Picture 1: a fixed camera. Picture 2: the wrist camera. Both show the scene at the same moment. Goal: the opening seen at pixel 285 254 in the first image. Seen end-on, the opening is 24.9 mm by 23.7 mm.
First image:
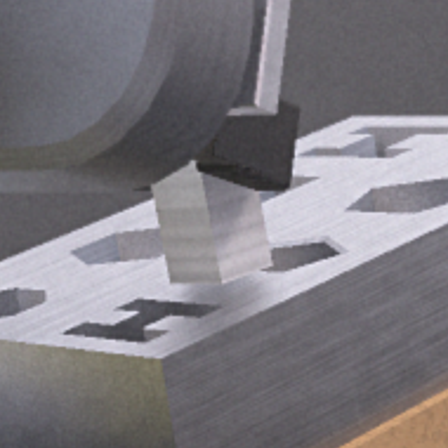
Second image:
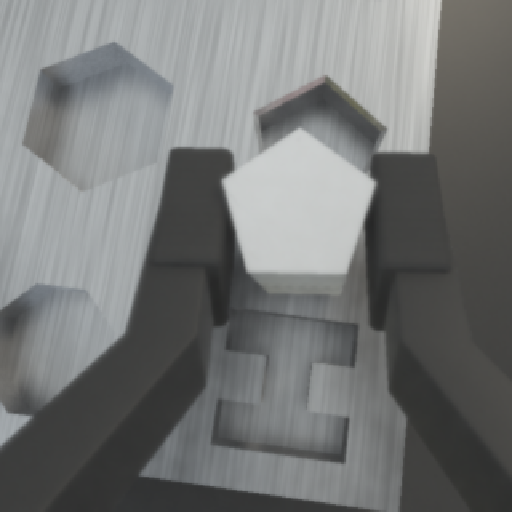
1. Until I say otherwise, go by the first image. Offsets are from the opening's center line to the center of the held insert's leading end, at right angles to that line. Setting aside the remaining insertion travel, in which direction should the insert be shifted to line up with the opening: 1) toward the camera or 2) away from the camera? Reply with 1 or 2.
2
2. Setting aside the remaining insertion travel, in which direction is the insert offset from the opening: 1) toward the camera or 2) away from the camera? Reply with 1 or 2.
1
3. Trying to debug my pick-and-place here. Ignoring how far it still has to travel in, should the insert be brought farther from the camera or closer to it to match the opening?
Farther
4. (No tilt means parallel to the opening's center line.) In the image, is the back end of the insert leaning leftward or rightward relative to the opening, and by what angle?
Leftward, 2°
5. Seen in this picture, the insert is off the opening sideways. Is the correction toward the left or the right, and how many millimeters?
Toward the right, 13.8 mm
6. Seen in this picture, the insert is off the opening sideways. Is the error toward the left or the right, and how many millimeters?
Toward the left, 13.8 mm
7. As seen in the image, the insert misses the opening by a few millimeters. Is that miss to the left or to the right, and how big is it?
To the left, 13.8 mm
